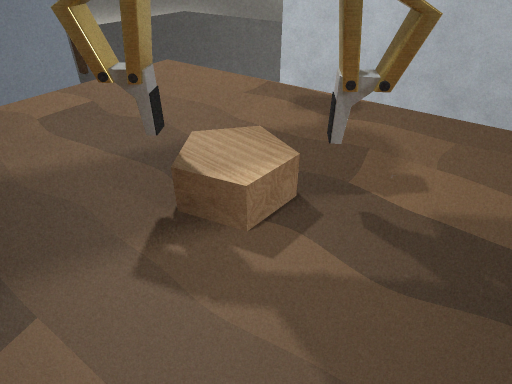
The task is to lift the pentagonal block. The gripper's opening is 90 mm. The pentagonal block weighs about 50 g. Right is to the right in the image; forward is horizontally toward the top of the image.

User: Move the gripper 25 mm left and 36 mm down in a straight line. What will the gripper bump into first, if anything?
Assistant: The pentagonal block
